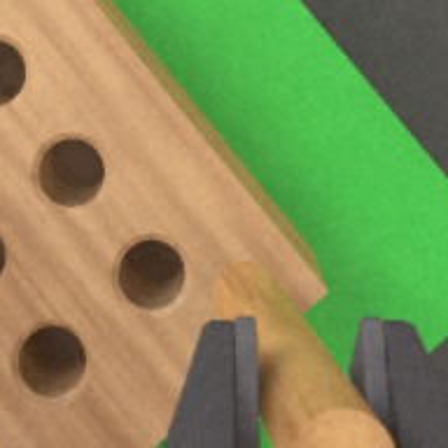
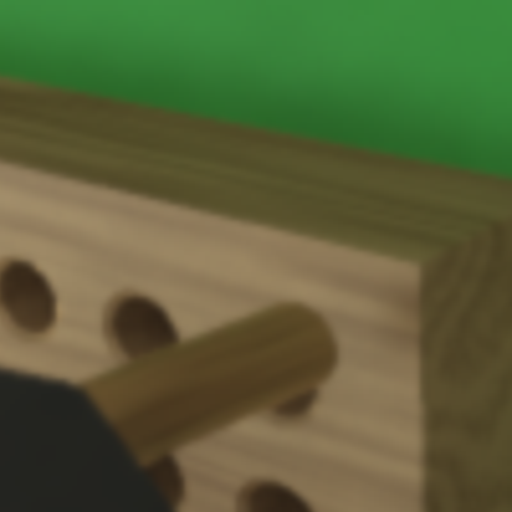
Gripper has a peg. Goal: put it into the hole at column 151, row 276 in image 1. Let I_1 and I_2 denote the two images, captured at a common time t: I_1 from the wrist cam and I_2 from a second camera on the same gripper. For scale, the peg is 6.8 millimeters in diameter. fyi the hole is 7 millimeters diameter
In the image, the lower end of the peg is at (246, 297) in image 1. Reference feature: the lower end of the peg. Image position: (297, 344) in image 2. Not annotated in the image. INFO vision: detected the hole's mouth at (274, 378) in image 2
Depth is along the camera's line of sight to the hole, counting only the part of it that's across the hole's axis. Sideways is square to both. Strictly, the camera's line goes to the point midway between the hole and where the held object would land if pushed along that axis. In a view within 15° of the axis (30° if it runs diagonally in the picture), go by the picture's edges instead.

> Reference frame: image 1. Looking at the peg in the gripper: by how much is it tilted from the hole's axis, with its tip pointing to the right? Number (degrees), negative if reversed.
-5
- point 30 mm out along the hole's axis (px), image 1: (136, 361)
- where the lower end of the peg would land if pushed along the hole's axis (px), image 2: (345, 318)
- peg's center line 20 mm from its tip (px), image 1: (273, 344)
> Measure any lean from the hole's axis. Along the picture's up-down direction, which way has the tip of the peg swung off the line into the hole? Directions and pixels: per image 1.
Downward
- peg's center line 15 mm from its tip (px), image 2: (181, 393)
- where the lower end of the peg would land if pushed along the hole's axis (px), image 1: (244, 281)
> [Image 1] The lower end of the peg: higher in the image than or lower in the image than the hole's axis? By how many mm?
1 mm lower
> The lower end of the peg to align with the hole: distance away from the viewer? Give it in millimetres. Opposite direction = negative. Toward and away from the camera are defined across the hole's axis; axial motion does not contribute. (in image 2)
10
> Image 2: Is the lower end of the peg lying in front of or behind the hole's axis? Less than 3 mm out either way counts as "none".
in front
